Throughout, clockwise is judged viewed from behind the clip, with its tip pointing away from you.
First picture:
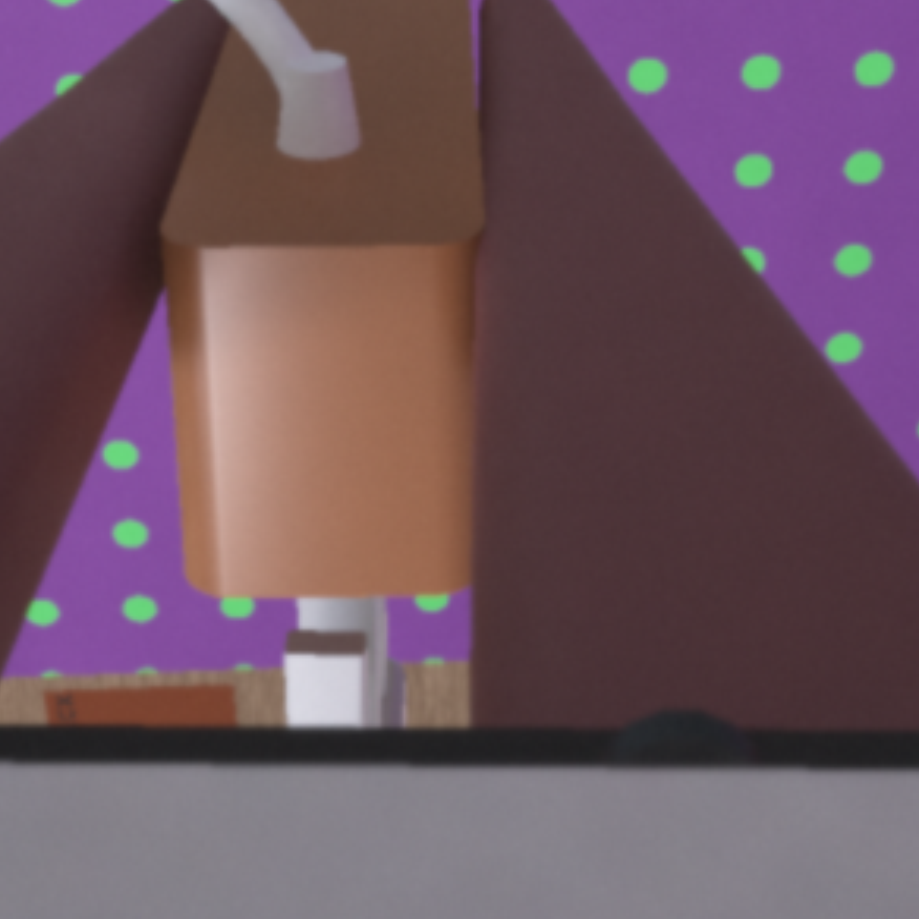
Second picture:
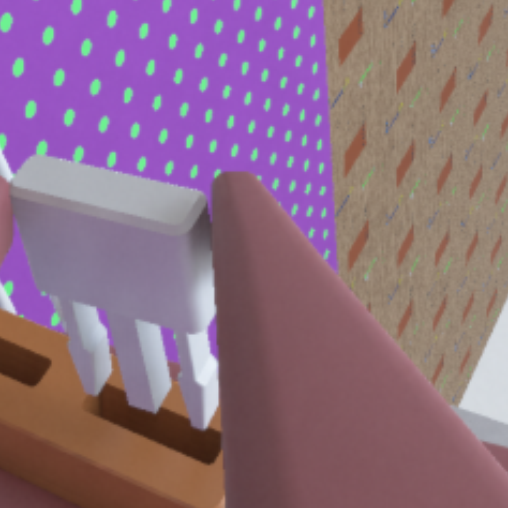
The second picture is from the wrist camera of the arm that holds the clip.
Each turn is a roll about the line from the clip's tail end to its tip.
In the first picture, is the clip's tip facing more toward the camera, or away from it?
toward
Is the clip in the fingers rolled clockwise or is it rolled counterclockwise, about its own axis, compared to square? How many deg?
clockwise, 25°
